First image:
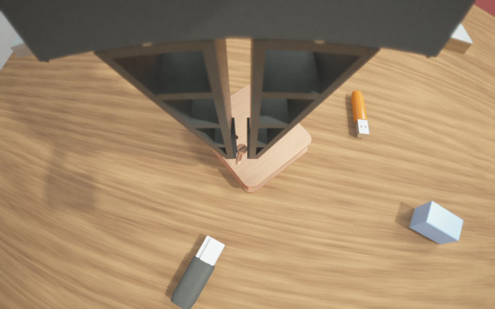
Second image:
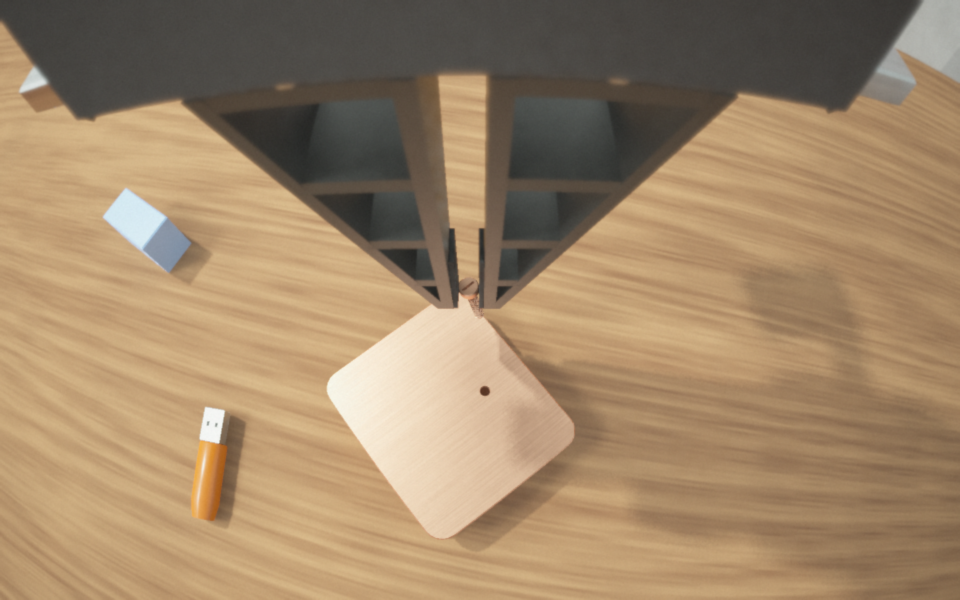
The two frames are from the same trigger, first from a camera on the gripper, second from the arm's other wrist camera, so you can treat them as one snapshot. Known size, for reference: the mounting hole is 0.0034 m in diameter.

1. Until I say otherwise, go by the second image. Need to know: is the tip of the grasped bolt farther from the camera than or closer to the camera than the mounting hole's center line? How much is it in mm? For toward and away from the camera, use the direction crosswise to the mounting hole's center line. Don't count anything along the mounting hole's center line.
21.6 mm farther
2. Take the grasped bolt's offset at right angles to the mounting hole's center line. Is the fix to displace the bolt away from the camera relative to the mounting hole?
No
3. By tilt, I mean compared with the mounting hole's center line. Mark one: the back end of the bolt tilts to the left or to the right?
left
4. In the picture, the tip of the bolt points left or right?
right
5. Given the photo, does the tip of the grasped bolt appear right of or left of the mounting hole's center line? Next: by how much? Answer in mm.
2.1 mm left
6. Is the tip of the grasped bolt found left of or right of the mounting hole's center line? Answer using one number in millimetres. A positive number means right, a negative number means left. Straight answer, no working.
-2.1
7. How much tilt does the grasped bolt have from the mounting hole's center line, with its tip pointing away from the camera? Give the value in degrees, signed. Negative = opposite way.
0
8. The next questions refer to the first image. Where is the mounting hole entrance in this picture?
(235, 137)
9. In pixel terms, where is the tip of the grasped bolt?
(237, 163)
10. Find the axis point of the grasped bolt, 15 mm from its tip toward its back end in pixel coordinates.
(240, 153)
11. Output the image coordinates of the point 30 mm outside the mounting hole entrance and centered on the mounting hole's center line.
(233, 113)
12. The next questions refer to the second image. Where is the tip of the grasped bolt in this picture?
(479, 314)
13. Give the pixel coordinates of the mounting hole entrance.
(485, 390)
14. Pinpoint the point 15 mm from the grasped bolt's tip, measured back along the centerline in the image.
(471, 295)
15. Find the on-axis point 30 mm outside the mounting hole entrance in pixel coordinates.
(486, 365)
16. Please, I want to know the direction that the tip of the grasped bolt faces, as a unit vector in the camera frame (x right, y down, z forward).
[0.14, 0.38, 0.91]
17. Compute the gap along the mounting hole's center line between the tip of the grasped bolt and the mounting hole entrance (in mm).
9.4
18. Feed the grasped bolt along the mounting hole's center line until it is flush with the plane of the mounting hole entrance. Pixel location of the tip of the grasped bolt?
(479, 325)
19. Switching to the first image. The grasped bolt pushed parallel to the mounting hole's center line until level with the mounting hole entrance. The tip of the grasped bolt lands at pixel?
(238, 168)
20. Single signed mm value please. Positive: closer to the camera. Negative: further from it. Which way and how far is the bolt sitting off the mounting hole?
21.7
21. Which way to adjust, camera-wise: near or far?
Far.
